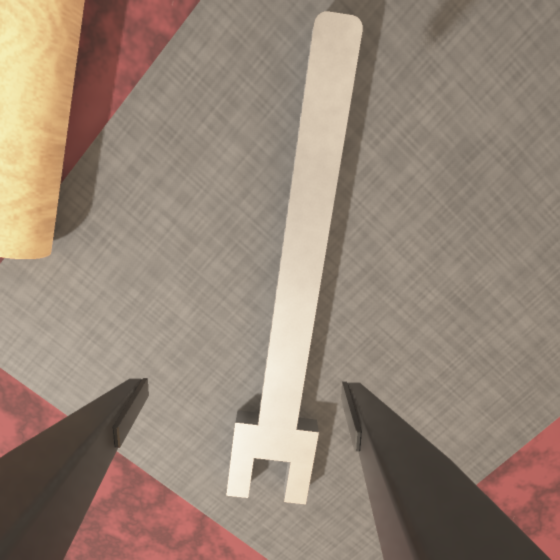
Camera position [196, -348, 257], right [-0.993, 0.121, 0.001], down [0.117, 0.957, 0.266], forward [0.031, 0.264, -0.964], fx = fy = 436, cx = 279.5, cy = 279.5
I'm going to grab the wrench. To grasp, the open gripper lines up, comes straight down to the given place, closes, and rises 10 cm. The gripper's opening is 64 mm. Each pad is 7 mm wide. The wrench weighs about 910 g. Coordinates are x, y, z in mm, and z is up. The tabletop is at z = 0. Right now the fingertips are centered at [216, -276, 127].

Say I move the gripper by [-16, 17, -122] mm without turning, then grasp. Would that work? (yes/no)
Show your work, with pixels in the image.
Open fingertips: [237, 307] and [342, 309]
Their height above the table: 4 mm
Way in: clear.
The fingers overlap it by 10 mm from their tips.
Width at the pads: 24 mm
Once gripped, the pads press on it about 5° from head-on.
Weight: about 910 g
Center of mass: [293, 311], 2 mm horizontally from the middle of where it's gripped
The pads can hold that.
Answer: yes

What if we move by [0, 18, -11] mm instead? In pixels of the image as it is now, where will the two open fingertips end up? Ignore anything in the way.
[167, 415] and [341, 418]

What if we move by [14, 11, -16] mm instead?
[129, 395] and [300, 398]

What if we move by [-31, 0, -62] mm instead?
[252, 312] and [389, 315]

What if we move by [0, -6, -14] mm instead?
[156, 352] and [334, 355]
